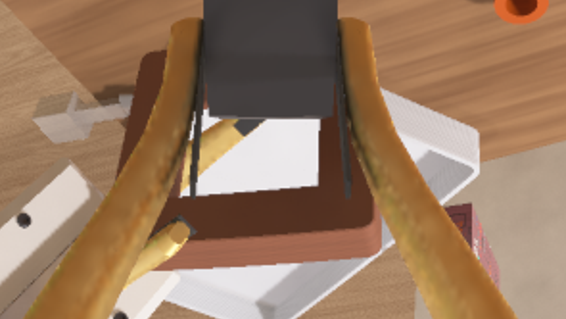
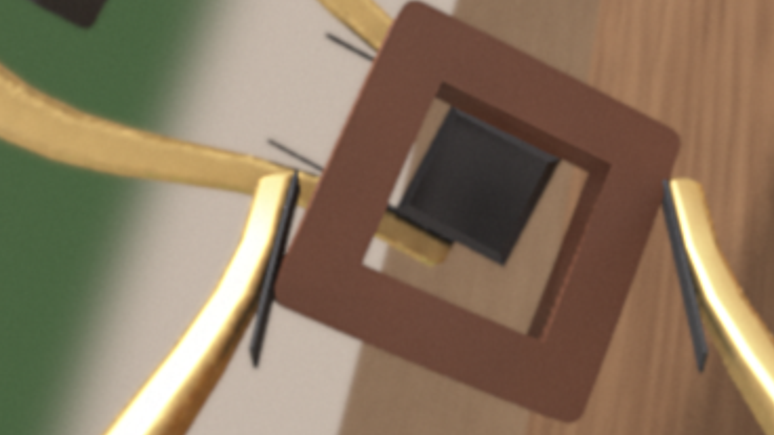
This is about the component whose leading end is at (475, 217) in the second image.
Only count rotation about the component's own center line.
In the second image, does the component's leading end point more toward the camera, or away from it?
away
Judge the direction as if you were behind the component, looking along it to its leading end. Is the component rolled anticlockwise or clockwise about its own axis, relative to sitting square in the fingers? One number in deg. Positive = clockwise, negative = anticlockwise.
+22
